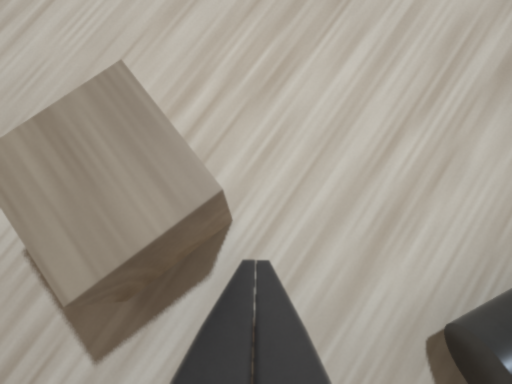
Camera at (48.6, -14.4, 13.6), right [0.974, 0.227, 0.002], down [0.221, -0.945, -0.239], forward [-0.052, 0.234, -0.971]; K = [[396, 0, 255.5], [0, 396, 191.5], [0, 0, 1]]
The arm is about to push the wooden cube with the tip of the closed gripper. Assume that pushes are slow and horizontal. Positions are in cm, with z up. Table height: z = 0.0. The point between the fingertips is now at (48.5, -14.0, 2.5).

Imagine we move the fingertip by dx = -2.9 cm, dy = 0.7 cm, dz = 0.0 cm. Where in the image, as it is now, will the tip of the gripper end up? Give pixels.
(162, 225)

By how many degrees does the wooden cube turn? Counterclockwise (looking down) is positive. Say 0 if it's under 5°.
0
